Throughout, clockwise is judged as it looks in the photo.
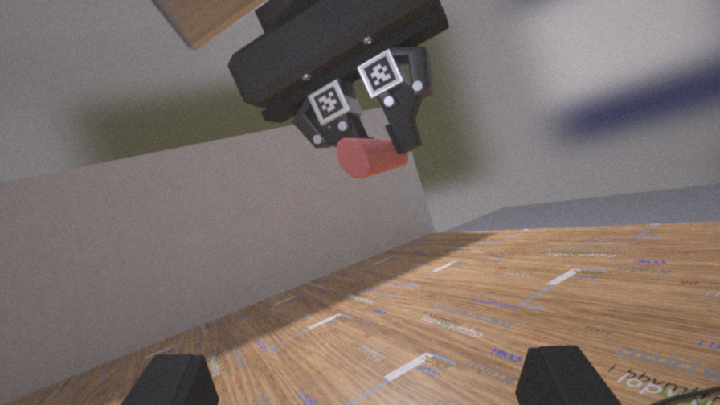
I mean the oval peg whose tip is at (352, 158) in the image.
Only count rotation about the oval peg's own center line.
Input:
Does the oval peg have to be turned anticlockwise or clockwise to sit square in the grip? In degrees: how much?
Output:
9° clockwise
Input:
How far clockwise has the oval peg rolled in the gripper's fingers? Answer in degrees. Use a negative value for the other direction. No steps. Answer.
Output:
-9
